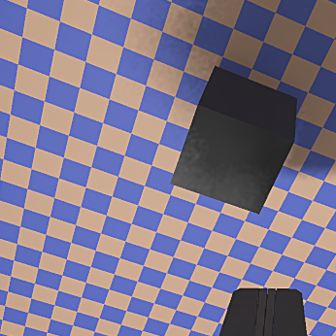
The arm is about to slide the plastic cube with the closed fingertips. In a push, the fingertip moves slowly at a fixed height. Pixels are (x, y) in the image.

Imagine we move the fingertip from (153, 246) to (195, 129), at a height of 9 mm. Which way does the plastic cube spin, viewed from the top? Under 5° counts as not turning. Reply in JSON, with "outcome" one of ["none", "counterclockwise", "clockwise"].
{"outcome": "clockwise"}
